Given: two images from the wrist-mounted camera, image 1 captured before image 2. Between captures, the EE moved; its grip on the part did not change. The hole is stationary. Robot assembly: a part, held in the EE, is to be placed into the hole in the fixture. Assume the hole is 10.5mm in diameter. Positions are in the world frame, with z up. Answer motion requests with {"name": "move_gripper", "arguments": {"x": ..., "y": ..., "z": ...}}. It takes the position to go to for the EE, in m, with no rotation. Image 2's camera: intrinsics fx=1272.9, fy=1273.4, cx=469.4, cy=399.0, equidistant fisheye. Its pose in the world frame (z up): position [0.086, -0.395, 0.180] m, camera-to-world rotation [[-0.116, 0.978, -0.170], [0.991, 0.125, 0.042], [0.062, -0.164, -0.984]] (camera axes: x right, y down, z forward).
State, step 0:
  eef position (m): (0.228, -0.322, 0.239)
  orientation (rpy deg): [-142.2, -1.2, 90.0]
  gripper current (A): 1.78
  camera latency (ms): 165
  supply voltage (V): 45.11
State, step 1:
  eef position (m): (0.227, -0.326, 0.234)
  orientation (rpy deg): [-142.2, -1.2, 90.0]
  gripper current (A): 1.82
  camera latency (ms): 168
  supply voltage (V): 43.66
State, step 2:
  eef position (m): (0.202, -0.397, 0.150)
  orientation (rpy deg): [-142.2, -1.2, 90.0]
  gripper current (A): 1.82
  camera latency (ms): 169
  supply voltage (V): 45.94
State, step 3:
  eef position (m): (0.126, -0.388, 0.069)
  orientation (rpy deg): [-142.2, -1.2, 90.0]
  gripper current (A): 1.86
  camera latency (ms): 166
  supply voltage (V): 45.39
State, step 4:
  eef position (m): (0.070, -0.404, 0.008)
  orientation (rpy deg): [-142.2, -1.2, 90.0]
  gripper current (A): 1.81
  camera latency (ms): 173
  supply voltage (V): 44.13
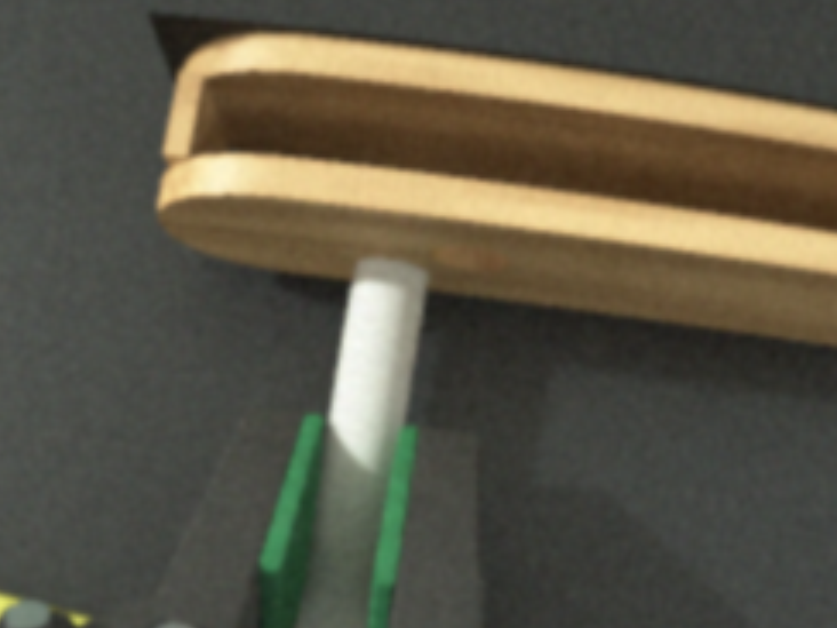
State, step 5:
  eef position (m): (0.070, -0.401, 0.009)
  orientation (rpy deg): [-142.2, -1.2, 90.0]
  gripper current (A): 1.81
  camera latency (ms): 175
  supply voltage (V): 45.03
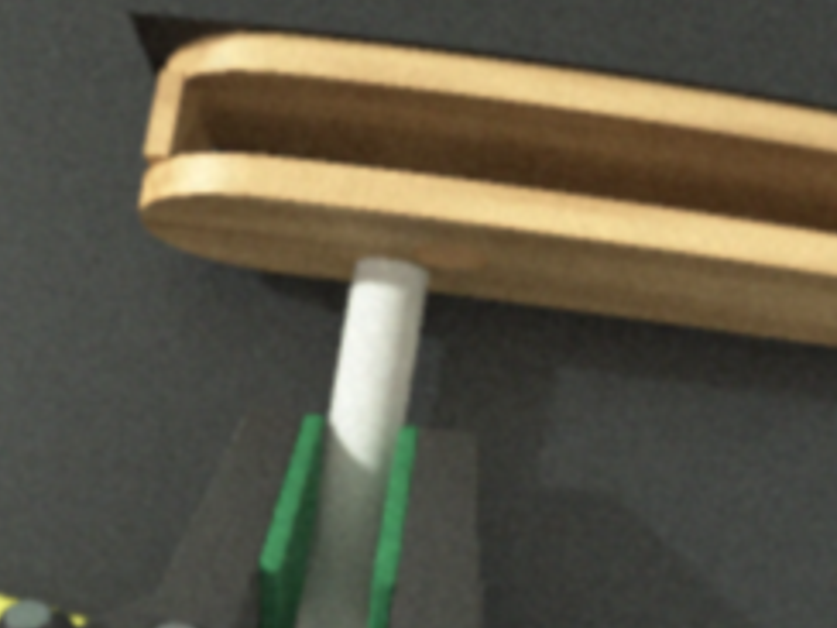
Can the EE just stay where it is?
{"name": "move_gripper", "arguments": {"x": 0.070, "y": -0.401, "z": 0.009}}
